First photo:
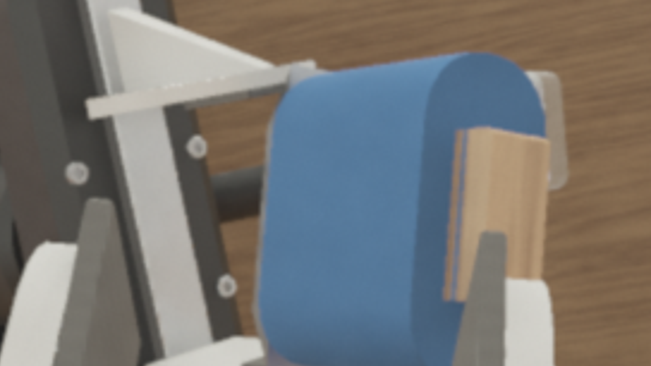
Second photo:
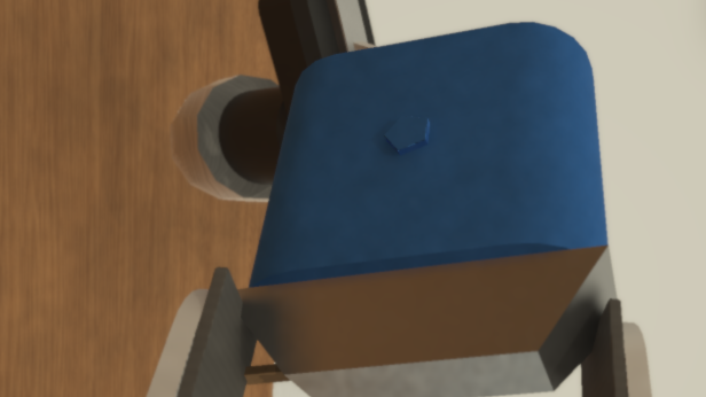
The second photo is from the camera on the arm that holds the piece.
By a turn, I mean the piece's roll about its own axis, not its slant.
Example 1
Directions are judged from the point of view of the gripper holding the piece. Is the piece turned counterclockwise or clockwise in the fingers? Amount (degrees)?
19° counterclockwise

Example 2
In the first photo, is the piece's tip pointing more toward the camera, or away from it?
toward

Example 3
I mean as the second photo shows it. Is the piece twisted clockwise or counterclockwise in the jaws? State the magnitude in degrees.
19° counterclockwise

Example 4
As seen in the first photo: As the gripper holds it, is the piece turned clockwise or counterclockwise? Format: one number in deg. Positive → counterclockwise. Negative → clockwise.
-19

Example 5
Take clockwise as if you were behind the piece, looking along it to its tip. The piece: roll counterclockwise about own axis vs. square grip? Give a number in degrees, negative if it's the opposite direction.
19
